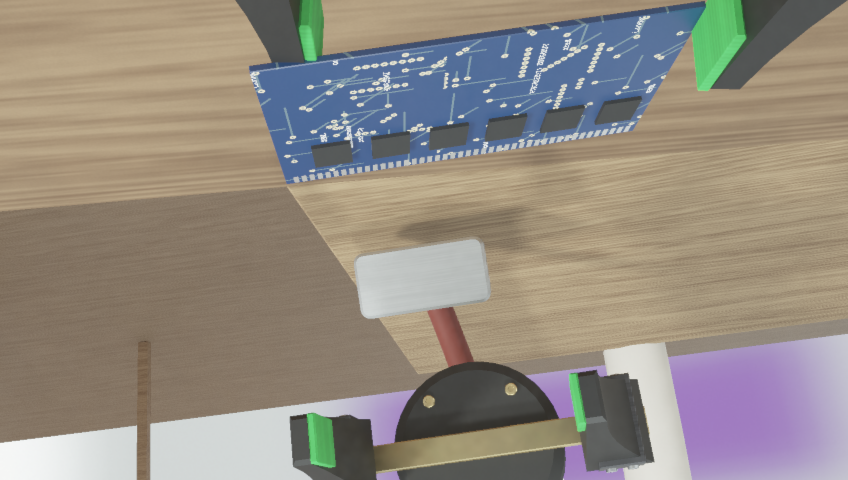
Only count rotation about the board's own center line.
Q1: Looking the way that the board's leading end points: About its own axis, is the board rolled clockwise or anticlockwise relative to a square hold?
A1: Anticlockwise
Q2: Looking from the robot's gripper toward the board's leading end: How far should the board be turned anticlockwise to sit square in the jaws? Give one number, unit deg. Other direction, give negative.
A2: -11
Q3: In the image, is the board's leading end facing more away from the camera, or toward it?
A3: Away
